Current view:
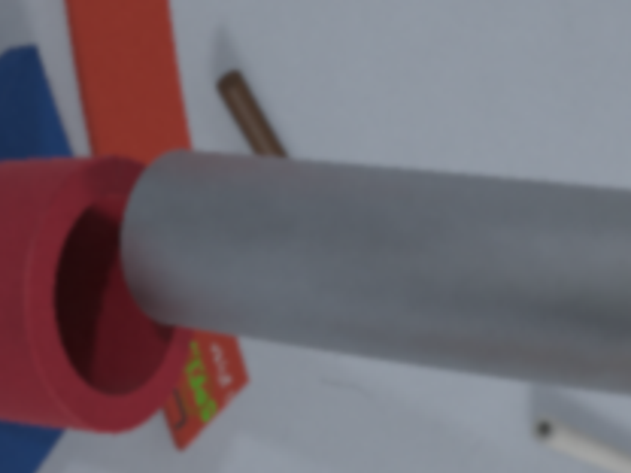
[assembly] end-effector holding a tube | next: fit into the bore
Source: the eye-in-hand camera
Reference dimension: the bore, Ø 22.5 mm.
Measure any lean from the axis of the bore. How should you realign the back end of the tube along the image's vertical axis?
Tilt it up
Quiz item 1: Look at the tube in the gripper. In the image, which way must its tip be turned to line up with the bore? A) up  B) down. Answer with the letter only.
B
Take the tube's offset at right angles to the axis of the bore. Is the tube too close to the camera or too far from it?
Too far
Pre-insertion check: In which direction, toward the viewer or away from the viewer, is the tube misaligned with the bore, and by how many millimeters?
Away from the viewer, 2.4 mm
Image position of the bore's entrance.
(119, 295)
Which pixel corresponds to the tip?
(177, 236)
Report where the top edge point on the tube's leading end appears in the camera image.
(186, 149)
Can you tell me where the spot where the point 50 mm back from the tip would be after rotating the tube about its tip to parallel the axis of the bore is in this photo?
(565, 239)
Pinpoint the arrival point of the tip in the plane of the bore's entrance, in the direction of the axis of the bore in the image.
(134, 236)
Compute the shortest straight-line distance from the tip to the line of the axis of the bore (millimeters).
7.0 mm
